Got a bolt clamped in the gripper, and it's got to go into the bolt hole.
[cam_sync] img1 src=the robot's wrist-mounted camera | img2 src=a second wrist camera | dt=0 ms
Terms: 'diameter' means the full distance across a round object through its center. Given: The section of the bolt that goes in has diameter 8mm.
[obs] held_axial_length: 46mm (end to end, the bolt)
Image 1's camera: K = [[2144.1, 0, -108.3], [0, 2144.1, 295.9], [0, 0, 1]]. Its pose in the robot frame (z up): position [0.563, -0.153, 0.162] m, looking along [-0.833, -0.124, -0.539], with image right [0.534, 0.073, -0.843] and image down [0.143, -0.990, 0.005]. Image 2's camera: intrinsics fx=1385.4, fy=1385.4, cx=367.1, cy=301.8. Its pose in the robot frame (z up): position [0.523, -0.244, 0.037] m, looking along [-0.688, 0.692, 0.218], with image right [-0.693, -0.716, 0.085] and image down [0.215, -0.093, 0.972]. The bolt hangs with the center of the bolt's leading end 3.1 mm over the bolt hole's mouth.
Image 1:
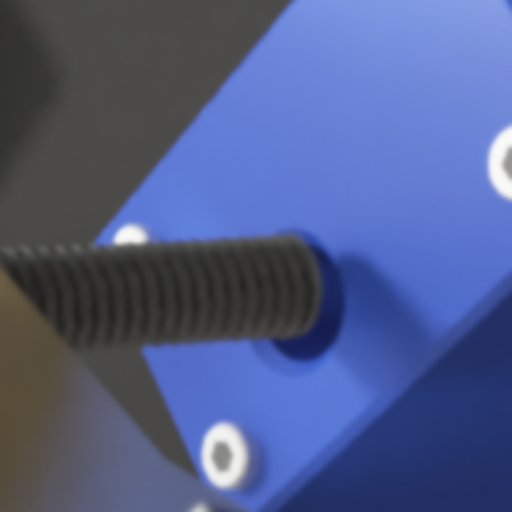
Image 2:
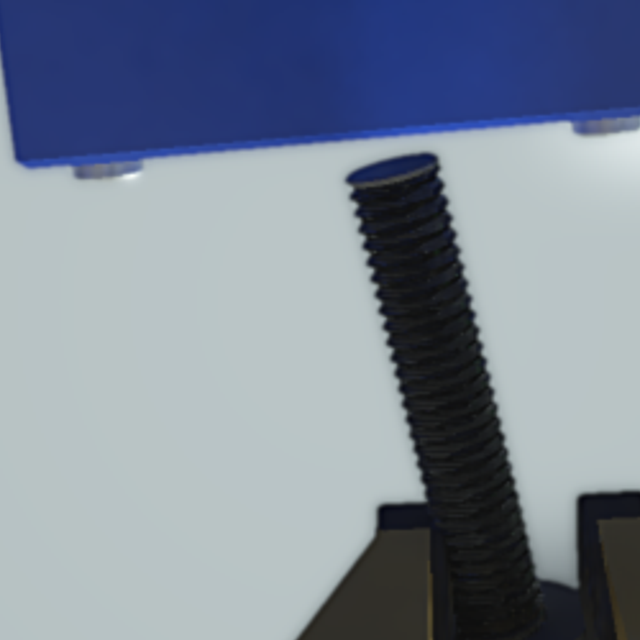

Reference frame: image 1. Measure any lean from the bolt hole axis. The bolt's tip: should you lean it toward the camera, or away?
away
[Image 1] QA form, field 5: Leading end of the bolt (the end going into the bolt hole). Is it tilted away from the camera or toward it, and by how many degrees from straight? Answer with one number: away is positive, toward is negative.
-9.3°
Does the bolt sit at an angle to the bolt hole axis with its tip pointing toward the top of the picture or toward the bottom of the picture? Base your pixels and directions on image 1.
up
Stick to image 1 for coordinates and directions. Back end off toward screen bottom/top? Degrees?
Toward screen bottom, 2.7°
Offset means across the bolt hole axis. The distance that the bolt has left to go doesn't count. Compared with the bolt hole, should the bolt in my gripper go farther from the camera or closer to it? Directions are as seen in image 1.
It should go farther from the camera.
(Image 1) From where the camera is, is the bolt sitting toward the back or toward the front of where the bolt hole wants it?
front
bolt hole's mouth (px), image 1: (291, 302)
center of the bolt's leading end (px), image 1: (294, 285)
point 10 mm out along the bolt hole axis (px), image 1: (191, 303)
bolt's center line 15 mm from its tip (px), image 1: (119, 296)
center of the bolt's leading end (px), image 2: (390, 165)
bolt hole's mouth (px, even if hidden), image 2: (434, 119)
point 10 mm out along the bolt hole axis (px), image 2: (443, 245)
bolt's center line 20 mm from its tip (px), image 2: (448, 400)
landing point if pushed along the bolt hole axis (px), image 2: (387, 125)
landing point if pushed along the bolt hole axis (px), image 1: (324, 285)
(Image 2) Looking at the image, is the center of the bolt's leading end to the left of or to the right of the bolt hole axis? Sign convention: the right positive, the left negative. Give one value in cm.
-0.4
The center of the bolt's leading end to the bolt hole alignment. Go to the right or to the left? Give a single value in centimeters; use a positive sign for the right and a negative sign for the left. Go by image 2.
0.4
